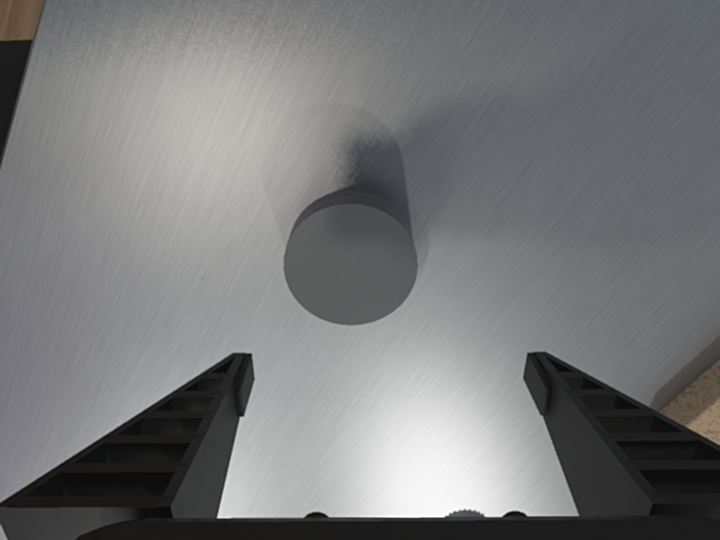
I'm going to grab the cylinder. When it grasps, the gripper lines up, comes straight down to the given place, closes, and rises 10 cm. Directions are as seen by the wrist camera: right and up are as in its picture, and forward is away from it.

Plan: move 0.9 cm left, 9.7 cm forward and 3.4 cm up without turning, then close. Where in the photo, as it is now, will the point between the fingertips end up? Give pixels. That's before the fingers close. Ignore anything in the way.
[359, 261]

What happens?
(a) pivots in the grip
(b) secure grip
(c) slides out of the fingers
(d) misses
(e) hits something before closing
b

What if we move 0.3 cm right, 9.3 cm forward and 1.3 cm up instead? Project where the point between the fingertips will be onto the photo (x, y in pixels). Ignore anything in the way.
[384, 303]

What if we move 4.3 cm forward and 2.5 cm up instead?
[383, 282]

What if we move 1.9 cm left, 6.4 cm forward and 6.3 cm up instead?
[336, 192]
